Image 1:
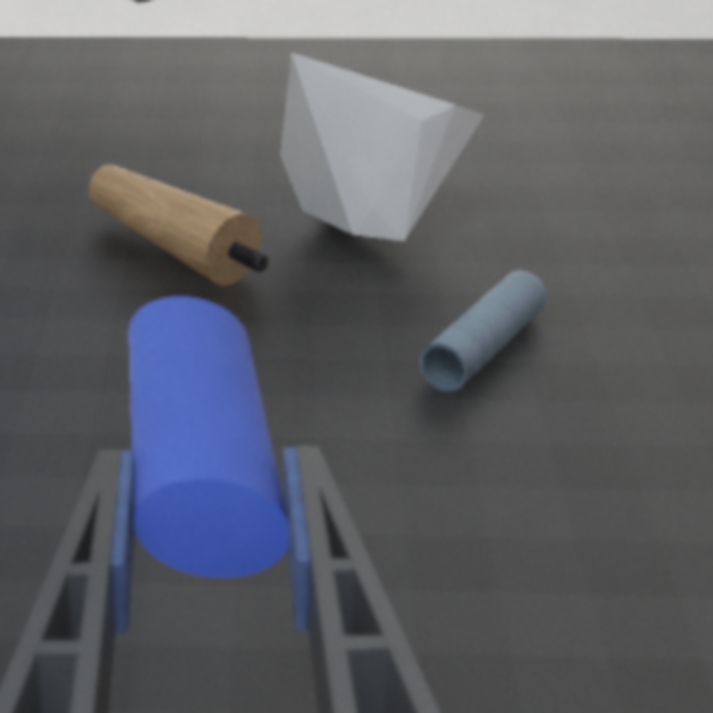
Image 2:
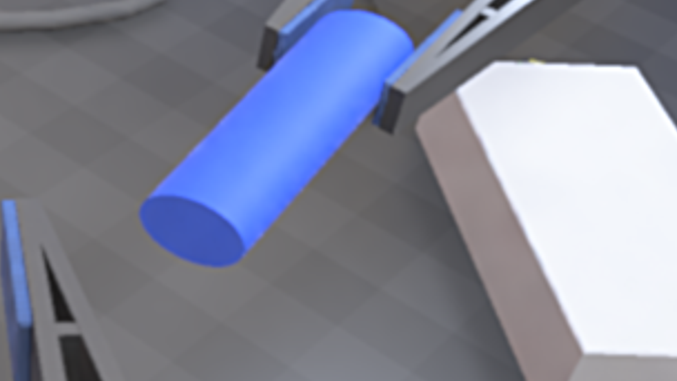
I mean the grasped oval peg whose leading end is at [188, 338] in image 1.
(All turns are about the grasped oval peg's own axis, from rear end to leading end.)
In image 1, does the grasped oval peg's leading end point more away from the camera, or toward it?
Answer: Away
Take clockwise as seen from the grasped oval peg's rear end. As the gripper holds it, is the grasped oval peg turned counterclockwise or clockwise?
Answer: Clockwise
